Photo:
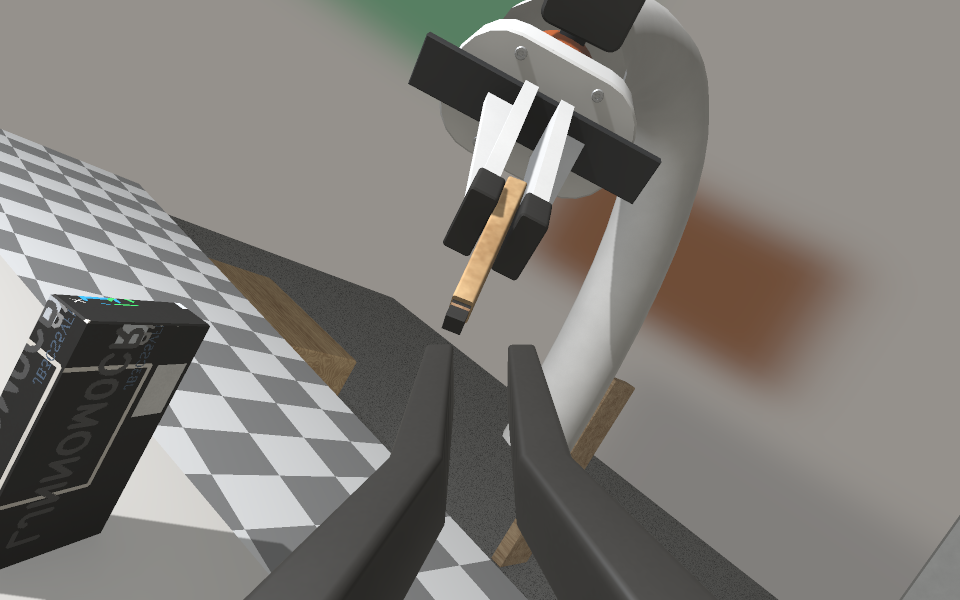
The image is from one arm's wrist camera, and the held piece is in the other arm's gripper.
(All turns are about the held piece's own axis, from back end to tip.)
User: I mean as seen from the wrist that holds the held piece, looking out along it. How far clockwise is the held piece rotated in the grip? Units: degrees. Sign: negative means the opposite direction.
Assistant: 9
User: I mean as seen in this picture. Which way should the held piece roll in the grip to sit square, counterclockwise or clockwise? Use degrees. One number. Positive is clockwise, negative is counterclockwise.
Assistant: 9
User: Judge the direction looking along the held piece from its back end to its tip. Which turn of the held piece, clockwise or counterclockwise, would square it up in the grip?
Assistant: Counterclockwise
